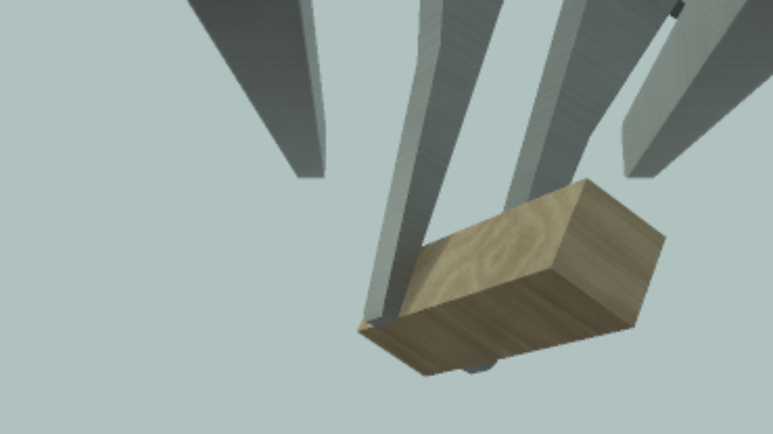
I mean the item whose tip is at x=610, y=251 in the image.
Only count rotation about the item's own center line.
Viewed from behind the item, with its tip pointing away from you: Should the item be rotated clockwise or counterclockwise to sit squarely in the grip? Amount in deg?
7 degrees clockwise
